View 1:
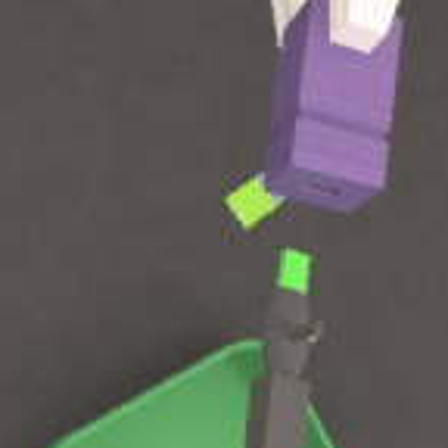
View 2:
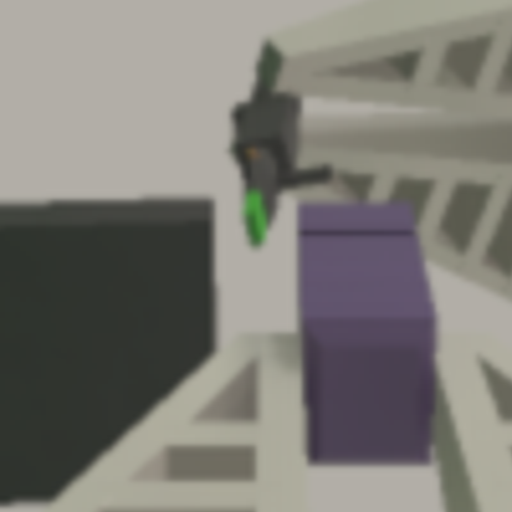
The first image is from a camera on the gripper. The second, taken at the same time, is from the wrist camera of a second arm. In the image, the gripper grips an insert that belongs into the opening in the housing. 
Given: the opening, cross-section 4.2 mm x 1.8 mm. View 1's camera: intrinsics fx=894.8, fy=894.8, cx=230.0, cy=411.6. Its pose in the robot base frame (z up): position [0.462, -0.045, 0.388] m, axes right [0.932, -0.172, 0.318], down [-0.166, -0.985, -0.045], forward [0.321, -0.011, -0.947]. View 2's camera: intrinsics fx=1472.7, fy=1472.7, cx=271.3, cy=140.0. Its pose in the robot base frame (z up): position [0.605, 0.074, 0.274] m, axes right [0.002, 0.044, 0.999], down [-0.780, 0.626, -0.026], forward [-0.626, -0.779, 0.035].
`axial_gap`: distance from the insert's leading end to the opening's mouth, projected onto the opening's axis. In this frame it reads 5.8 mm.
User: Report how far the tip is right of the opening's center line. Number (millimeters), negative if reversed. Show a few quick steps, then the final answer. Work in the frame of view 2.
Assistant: Tip at x=252, y=230, opening at x=352, y=266
Gap along the axis ≈ 5.8 mm
Pushed straight in, it lands at x=252, y=256
Its miss has a component of 99.7 px left
Scale that way ≈ 11.23 px/mm
Offset = 99.7 / 11.23 = 8.9 mm
So: -8.9
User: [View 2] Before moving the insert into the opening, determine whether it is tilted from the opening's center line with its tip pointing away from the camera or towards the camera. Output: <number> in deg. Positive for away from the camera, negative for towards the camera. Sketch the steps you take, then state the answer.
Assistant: Tip at x=252, y=230
30 mm back along its center line: x=271, y=129
If it were straight, that would be at x=256, y=124
The difference has a component of 5.2 px away from the camera
At about 8.44 px/mm, that's 5.2 / 8.44 = 0.6 mm
Its tail end leans asin(0.6 / 30) = 1° that way, so its tip points towards the camera
So: -1
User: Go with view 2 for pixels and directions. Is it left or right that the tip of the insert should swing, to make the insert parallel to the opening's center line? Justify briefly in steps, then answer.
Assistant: Tip at x=252, y=230
30 mm back along its center line: x=271, y=129
If it were straight, that would be at x=256, y=124
The difference has a component of 15.6 px right
At about 8.93 px/mm, that's 15.6 / 8.93 = 1.7 mm
Its tail end leans asin(1.7 / 30) = 3° that way, so its tip points left
So: Right
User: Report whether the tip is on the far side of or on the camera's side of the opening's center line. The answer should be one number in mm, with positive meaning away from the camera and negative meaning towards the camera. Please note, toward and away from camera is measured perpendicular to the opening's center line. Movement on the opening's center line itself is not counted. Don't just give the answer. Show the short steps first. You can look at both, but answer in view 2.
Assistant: View 2: tip at x=252, y=230, opening at x=352, y=266
View 1: tip at x=295, y=254, opening at x=321, y=190
Let g be the gap along the axis, d the offset away from view 2's camera, and s the offset to the right in view 2
s ≈ -8.9 mm
In view 2 it looks 4.4 mm out along the axis: 0.42 g - 0.9 d - 0.07 s = 4.4
In view 1 it looks 8.7 mm out along the axis: 0.93 g - 0.15 d - 0.34 s = 8.7
Solving: g = 5.9 mm, d = -1.5 mm
So: -1.5
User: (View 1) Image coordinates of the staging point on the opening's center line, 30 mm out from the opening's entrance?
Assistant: x=293, y=423
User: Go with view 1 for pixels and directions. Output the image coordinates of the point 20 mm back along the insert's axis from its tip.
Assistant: x=278, y=397
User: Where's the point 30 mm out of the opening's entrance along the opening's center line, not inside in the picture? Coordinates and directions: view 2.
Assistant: x=338, y=150
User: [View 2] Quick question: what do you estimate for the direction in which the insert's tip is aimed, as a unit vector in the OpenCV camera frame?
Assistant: [-0.06, 0.32, -0.95]
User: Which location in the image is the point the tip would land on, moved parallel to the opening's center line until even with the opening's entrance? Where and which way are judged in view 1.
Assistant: x=301, y=213
